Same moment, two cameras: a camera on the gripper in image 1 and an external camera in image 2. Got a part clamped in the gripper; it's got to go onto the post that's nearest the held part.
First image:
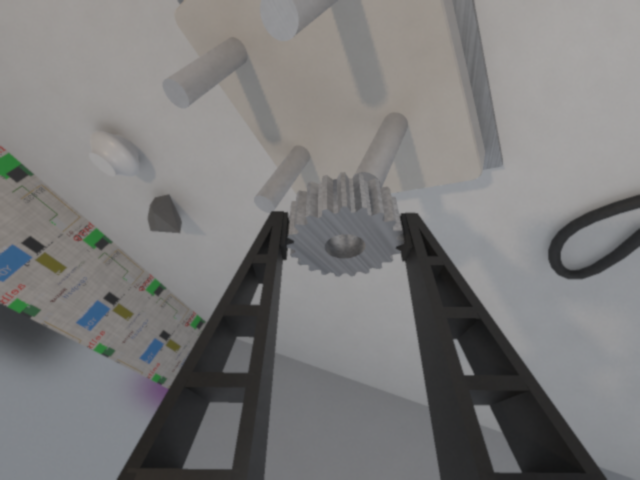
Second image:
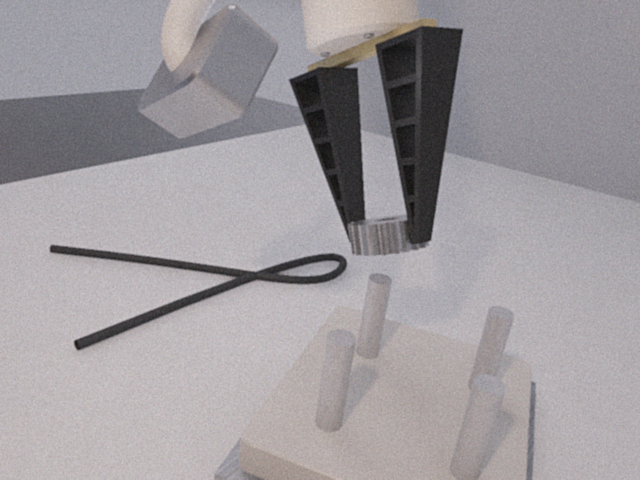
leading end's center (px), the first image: (343, 214)
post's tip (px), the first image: (366, 184)
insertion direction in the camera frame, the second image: [-0.12, 0.91, 0.39]
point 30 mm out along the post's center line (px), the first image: (340, 237)
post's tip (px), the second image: (380, 278)
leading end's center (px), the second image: (390, 248)
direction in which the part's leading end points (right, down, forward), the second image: [0.13, 0.99, 0.10]
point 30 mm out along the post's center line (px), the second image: (389, 227)
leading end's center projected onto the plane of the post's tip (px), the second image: (384, 281)
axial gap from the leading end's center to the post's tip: 19 mm
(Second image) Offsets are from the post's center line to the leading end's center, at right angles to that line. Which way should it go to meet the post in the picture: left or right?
Left
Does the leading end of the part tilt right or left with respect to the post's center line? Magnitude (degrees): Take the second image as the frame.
right, 17°
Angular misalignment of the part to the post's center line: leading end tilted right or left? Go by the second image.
right
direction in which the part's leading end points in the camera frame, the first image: [0.01, -0.79, 0.61]
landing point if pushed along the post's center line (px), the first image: (359, 182)
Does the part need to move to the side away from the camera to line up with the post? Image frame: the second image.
Yes
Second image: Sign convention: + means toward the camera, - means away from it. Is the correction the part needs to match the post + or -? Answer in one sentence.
The correction is -.
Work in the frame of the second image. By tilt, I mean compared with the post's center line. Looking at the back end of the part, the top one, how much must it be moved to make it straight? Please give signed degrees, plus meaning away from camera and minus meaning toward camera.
-15°
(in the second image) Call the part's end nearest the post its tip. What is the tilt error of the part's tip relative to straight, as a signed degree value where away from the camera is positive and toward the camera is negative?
-15°
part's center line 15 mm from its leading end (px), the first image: (344, 245)
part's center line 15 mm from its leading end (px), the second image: (386, 220)
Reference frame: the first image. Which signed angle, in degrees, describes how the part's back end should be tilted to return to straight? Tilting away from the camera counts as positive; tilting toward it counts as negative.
+6°
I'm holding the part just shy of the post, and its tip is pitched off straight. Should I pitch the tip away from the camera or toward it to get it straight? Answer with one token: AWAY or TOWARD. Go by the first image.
TOWARD
